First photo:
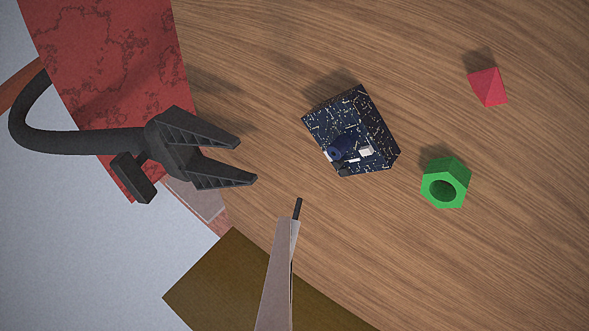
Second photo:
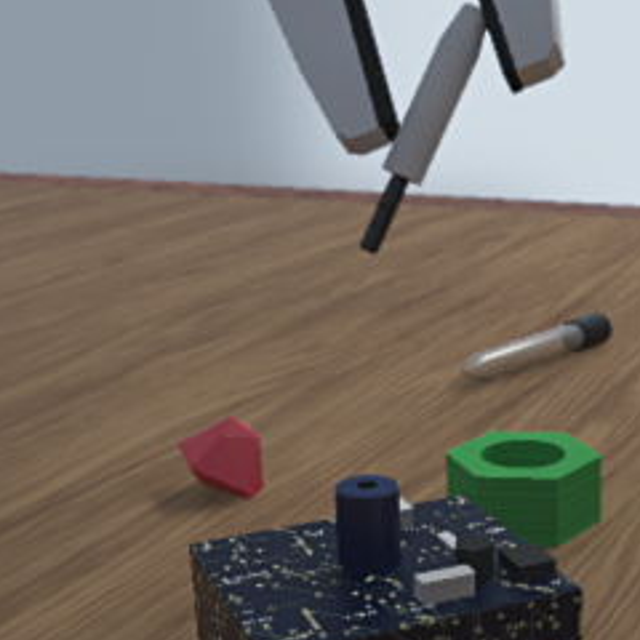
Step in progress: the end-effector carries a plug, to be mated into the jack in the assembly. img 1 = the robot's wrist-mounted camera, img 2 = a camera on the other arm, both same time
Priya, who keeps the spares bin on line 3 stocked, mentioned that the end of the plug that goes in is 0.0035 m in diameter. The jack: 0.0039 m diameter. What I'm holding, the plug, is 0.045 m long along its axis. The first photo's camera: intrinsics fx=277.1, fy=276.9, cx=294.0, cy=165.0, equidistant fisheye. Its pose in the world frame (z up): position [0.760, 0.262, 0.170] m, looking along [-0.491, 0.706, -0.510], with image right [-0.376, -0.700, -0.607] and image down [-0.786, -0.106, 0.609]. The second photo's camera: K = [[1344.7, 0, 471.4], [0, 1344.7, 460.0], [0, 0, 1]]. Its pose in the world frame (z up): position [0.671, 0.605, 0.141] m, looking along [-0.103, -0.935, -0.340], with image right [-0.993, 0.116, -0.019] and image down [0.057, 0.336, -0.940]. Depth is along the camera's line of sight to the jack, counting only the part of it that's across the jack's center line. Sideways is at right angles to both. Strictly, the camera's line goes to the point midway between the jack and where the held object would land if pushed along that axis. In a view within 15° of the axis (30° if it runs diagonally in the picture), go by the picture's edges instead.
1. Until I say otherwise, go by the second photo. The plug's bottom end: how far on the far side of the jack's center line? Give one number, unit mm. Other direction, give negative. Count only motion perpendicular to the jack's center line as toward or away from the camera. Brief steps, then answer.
The second photo: leading end at [367, 251], jack at [366, 485]
The first photo: leading end at [300, 198], jack at [333, 153]
Let g be the gap along the axis, d the offset away from the second photo's camera, and s the offset to the right in the second photo
s ≈ 2.1 mm
In the second photo it looks 40.3 mm out along the axis: 0.93 g + 0.36 d = 40.3
In the first photo it looks 32.9 mm out along the axis: 0.79 g - 0.46 d + 0.41 s = 32.9
Solving: g = 42.2 mm, d = 2.9 mm
Answer: 2.9
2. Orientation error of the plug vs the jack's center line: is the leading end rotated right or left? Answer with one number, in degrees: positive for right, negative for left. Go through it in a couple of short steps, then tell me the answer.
Leading end at [367, 251]
30 mm back along its center line: [440, 90]
If it were straight, that would be at [359, 71]
The difference has a component of 81.3 px right
At about 5.96 px/mm, that's 81.3 / 5.96 = 13.6 mm
Its tail end leans asin(13.6 / 30) = 27° that way, so its leading end points left
Answer: -27
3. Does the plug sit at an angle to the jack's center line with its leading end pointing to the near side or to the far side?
Near side
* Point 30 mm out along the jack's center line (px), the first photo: [307, 181]
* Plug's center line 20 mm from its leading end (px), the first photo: [292, 230]
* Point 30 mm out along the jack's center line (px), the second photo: [358, 324]
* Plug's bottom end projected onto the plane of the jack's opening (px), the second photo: [377, 479]
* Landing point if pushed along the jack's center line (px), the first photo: [337, 156]
